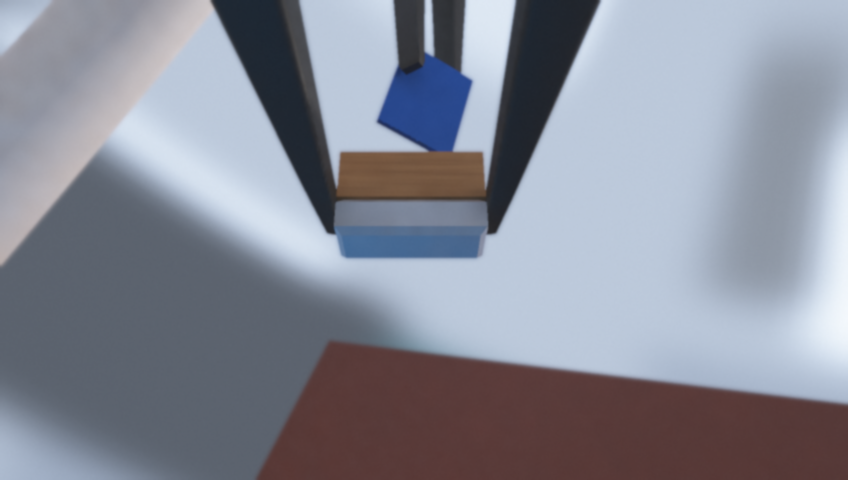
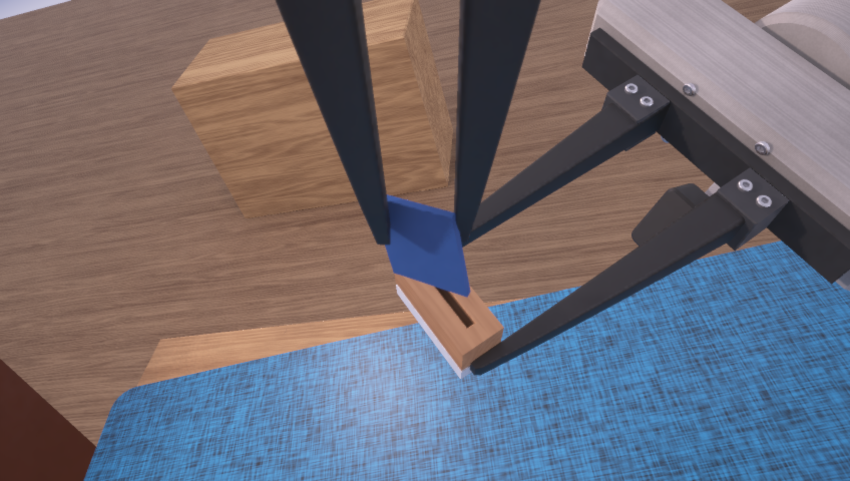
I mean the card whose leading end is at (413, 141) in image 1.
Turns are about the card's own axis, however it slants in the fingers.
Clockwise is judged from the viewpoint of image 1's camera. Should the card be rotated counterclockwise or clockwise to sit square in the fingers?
clockwise
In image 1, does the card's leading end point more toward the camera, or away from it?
toward
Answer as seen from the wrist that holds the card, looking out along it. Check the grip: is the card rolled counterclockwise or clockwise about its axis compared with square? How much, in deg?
29 degrees clockwise
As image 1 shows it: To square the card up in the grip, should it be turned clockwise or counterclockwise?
clockwise
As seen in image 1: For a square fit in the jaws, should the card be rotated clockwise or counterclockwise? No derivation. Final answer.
clockwise
